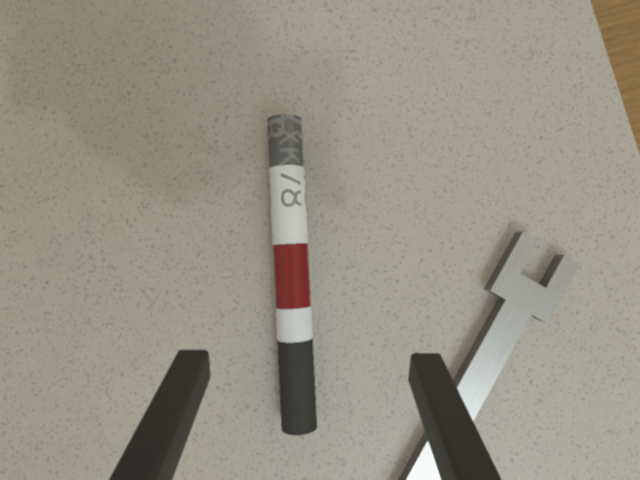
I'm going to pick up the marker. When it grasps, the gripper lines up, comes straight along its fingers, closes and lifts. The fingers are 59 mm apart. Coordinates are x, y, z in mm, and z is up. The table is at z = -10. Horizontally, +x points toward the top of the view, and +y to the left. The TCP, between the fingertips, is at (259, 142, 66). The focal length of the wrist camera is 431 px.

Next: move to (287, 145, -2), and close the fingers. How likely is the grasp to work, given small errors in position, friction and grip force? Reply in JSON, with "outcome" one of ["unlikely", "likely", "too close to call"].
{"outcome": "likely"}

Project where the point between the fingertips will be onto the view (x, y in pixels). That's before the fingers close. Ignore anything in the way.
(305, 265)

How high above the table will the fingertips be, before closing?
8 mm
